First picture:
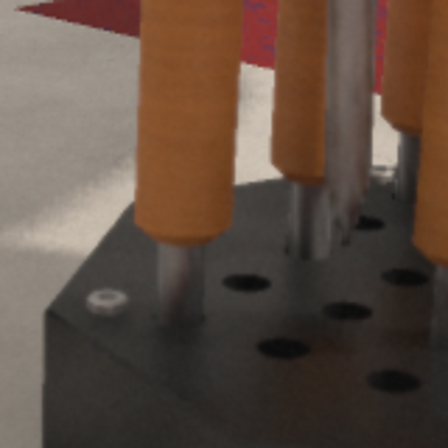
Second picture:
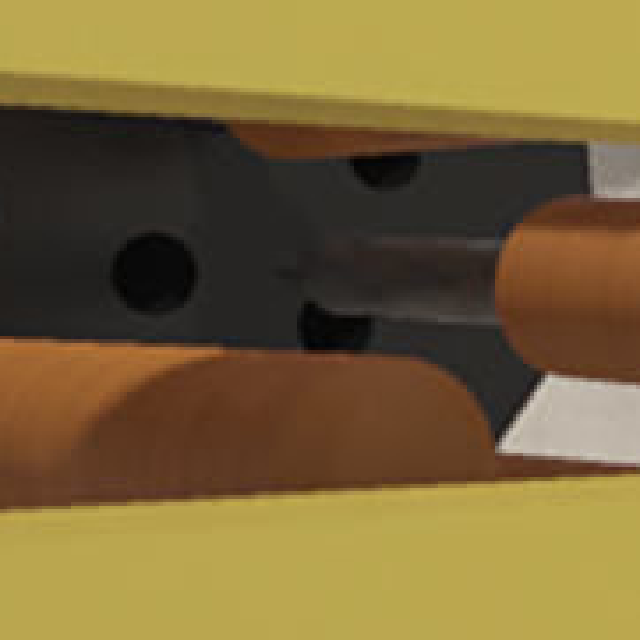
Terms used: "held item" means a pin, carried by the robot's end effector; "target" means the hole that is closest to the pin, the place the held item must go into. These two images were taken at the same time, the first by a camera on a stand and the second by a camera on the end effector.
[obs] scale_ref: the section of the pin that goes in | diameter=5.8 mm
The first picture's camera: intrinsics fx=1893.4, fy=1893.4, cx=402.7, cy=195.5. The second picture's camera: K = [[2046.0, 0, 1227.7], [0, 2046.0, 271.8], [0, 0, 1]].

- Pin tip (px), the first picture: (345, 245)
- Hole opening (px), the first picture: (347, 311)
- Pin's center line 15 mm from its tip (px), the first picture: (349, 129)
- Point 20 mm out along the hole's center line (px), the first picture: (358, 162)
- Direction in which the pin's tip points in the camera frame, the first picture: [-0.04, 0.94, 0.33]
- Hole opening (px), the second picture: (155, 273)
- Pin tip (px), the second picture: (282, 270)
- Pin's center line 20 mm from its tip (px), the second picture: (425, 278)
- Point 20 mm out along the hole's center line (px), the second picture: (278, 273)
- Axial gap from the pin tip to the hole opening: 10.7 mm
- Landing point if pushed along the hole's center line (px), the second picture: (217, 270)
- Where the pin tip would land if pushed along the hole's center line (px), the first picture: (339, 325)
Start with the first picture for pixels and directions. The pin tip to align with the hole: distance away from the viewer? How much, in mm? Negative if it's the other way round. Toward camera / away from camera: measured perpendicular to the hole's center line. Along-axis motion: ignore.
4.8
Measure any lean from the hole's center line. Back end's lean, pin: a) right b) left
b
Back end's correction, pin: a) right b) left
a
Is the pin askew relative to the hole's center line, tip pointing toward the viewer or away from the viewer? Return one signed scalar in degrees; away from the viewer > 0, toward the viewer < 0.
1
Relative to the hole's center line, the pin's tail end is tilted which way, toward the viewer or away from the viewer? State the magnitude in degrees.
1° toward
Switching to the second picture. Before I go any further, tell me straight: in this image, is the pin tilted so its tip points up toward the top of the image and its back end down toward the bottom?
Yes
